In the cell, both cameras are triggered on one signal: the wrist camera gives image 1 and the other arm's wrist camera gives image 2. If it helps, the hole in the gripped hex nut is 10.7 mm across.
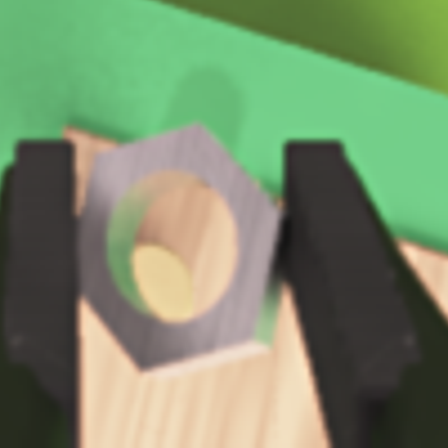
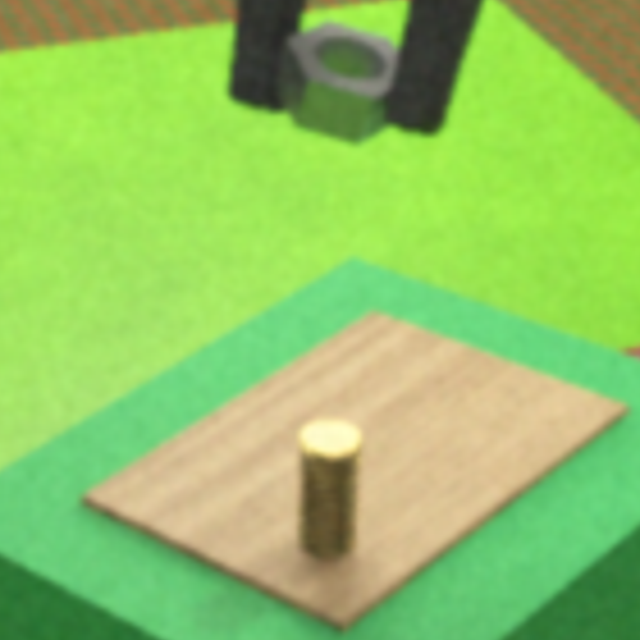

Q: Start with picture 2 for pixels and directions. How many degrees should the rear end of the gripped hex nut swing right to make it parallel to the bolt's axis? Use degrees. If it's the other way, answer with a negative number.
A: -14
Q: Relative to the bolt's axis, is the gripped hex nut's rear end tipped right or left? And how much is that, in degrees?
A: 14° right
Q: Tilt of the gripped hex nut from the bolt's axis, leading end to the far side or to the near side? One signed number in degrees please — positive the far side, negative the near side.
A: 10
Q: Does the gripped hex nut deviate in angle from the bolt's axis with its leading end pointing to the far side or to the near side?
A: far side
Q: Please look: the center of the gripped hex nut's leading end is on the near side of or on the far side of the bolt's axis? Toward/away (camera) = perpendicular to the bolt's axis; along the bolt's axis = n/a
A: near side
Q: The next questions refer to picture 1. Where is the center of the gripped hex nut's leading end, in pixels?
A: [194, 256]
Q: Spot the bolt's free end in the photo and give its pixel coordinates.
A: [152, 291]
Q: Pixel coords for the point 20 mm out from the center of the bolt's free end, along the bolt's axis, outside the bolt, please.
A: [162, 290]
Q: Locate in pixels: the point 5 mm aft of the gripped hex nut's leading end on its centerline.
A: [180, 249]
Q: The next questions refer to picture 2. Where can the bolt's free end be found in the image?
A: [330, 436]
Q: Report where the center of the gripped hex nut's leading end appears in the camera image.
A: [334, 107]
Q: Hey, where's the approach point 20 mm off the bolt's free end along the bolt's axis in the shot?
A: [335, 327]
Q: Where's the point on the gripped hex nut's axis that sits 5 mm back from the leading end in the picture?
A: [343, 78]
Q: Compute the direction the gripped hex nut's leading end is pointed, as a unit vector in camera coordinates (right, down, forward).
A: [-0.16, 0.68, 0.71]
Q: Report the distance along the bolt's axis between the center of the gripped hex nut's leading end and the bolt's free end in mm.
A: 57.1 mm
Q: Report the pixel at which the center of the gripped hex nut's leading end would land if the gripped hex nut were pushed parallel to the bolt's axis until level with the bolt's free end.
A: [322, 443]
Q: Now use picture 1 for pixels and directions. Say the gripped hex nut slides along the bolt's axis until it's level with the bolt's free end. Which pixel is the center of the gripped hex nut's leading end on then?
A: [156, 267]
